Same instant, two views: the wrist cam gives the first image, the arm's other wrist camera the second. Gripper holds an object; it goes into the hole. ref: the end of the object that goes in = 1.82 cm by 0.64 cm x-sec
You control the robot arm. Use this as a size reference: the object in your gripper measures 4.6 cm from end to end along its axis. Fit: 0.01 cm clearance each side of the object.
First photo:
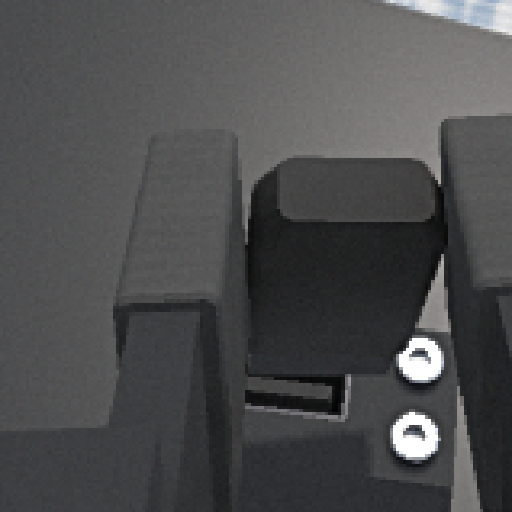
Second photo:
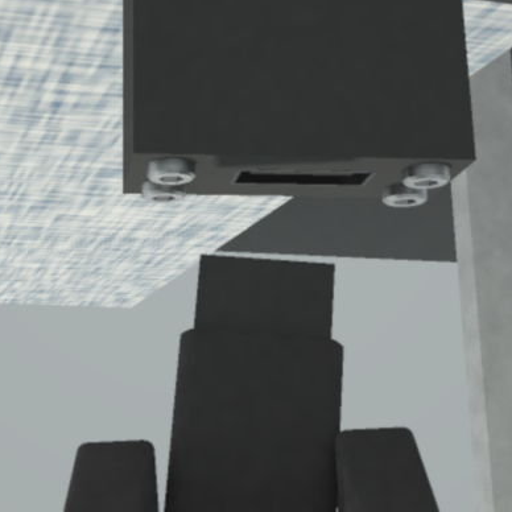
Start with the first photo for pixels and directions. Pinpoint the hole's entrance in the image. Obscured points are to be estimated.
[278, 384]
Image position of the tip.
[316, 350]
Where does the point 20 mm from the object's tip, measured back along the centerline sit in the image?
[331, 289]
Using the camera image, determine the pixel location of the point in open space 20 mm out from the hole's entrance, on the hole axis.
[273, 314]
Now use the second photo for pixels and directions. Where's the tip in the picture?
[267, 264]
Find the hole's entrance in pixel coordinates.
[302, 177]
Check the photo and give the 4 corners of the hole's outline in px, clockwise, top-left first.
[241, 170], [372, 172], [360, 185], [234, 183]
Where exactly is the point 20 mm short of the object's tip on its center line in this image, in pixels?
[257, 412]
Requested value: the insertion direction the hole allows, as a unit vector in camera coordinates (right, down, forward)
[-0.02, -0.95, 0.30]
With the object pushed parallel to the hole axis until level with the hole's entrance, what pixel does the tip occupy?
[264, 176]
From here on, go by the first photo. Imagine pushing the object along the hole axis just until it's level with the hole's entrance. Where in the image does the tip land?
[317, 393]
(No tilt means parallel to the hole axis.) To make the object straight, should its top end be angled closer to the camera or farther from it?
It should be angled farther from the camera.
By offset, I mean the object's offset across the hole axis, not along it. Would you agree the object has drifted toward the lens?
Yes
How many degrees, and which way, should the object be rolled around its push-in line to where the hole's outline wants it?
9° clockwise.
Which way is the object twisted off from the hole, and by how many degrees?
Counterclockwise, 9°
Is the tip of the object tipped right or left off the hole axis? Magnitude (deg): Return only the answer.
6° left
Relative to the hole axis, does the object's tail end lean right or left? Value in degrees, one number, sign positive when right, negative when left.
+6
